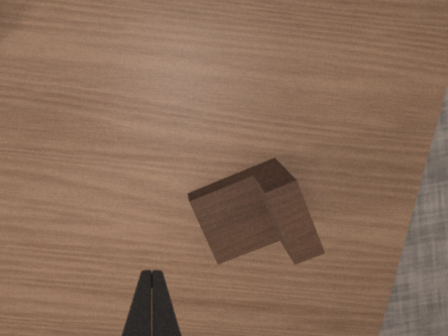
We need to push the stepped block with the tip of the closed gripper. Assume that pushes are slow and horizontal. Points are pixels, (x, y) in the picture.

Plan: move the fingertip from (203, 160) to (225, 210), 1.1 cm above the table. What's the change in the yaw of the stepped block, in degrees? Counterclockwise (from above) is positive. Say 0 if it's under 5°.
24

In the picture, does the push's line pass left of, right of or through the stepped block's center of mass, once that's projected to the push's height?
Left of it

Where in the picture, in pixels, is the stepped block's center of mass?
(261, 212)

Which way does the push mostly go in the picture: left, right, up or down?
down
